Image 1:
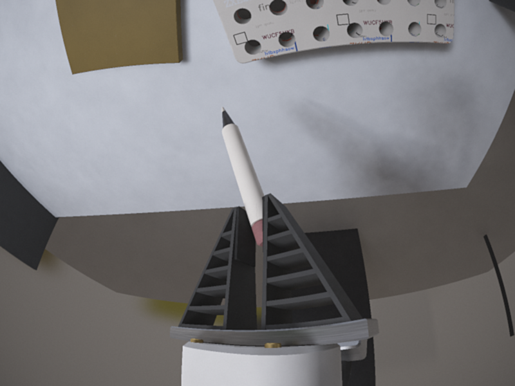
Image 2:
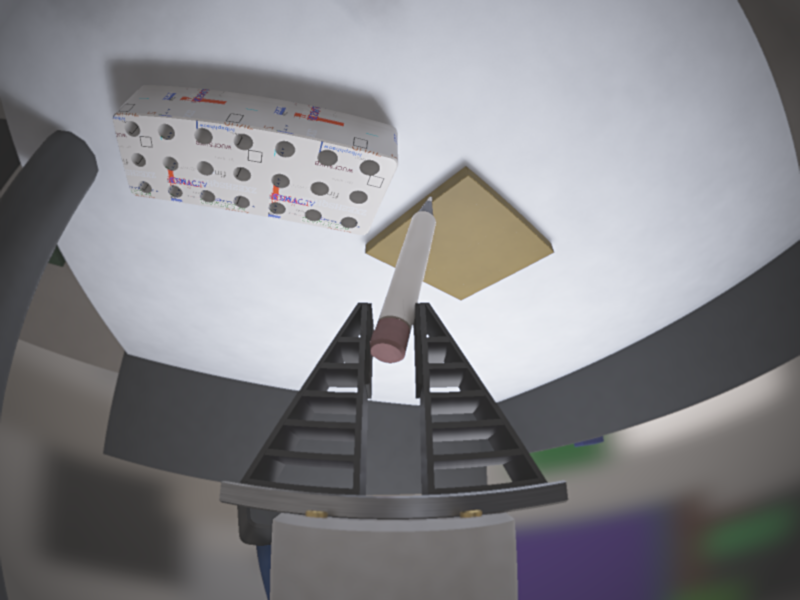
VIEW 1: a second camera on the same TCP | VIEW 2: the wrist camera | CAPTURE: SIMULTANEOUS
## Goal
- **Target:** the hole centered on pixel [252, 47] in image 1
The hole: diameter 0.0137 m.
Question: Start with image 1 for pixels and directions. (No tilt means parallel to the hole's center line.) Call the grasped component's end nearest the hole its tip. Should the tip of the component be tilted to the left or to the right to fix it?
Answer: The tip should be tilted to the right.
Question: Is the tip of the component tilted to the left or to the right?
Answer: The tip is tilted to the left.
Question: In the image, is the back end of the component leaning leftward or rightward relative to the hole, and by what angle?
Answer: Rightward, 21°
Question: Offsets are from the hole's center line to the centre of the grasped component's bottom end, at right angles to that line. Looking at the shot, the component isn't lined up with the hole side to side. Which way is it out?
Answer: Left
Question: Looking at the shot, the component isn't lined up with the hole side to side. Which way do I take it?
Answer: Right
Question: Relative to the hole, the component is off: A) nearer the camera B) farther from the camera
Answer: B
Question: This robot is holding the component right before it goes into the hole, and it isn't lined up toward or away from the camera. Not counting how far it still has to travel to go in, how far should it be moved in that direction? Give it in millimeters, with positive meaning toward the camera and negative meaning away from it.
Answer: +37.3 mm
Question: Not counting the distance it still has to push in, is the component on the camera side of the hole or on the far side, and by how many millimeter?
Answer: On the far side, 37.3 mm.
